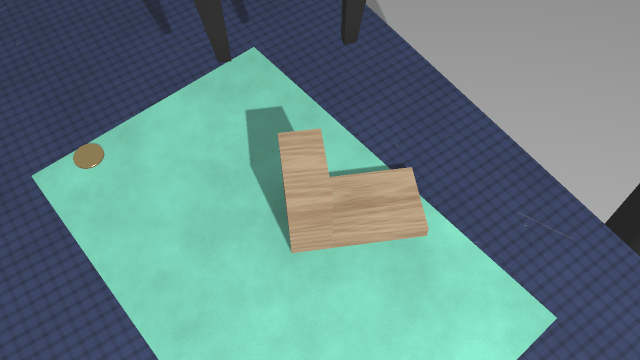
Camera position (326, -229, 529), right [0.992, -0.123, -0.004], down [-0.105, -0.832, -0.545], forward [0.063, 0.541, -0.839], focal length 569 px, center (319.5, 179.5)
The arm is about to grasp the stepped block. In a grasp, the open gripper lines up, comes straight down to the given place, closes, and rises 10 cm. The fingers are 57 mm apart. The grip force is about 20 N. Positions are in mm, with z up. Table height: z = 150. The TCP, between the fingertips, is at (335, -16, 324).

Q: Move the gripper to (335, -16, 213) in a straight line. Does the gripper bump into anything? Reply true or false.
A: false
